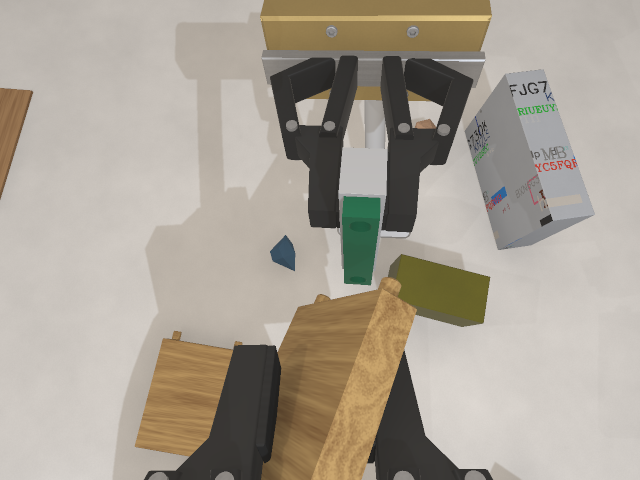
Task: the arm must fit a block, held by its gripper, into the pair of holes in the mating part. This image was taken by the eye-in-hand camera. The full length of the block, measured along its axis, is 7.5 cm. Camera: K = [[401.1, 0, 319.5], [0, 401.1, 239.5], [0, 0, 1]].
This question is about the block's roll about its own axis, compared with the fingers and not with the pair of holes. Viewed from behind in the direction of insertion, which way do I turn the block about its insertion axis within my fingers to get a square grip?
Anticlockwise

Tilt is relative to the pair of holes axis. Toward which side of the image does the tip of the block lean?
Right

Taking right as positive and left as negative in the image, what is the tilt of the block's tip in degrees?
17.5°

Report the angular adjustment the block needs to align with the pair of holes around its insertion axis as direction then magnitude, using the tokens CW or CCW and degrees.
CCW 30.5

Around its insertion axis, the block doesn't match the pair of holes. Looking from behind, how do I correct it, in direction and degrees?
Counter-clockwise by 30.5°

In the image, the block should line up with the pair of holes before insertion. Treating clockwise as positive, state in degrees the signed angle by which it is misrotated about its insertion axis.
+30.5°

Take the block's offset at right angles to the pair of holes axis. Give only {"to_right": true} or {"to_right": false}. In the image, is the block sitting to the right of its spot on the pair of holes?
{"to_right": false}

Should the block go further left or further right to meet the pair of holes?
right

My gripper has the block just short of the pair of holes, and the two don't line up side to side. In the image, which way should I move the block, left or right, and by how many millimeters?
Right, 1 mm

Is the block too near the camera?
Yes

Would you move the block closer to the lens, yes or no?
No
